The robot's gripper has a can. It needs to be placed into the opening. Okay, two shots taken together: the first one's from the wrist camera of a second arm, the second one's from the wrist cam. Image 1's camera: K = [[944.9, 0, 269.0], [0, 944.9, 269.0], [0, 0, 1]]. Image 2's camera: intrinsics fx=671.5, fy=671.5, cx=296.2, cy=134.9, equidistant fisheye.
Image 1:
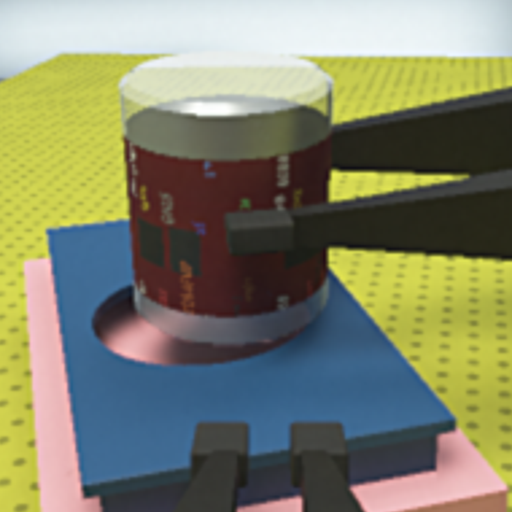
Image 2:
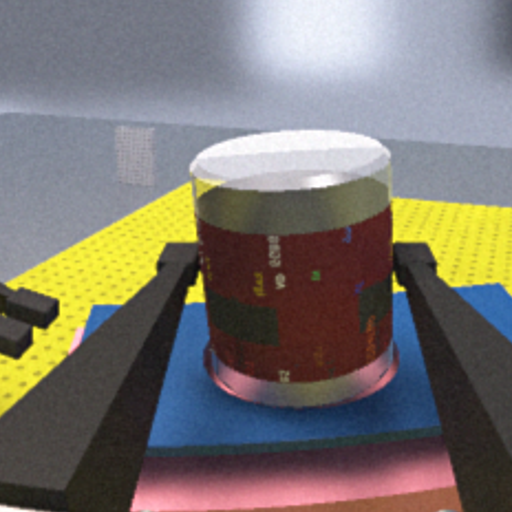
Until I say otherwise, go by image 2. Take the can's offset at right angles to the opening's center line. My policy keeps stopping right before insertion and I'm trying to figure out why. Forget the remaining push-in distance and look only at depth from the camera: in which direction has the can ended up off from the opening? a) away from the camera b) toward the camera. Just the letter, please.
b
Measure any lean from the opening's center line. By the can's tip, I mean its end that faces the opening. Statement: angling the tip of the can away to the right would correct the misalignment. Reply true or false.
false
